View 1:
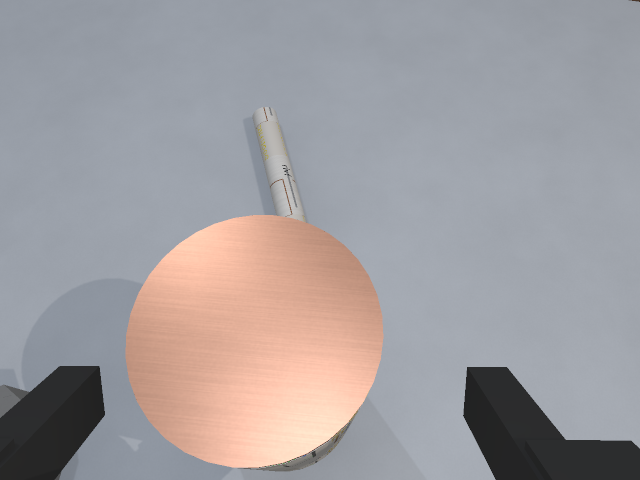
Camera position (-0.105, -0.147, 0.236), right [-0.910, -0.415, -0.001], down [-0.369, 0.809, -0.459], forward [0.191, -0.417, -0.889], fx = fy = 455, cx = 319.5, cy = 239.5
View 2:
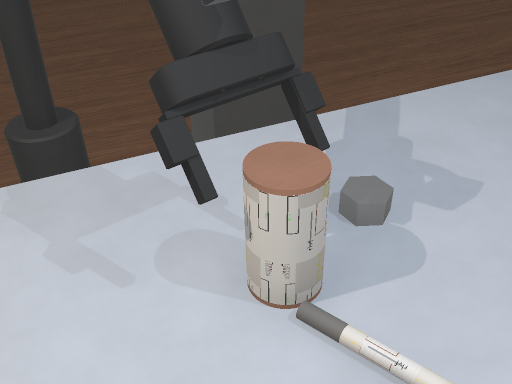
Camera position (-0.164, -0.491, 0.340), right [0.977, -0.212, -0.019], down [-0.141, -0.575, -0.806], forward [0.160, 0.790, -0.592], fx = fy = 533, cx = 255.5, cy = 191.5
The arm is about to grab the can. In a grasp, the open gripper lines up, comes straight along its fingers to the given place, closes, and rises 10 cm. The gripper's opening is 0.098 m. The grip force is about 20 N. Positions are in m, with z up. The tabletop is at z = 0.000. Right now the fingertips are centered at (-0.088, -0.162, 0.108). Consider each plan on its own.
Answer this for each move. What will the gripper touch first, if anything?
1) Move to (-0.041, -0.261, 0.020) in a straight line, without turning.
The can
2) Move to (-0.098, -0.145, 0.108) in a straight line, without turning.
Nothing
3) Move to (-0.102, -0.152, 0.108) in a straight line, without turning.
Nothing
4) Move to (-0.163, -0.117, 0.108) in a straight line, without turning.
Nothing
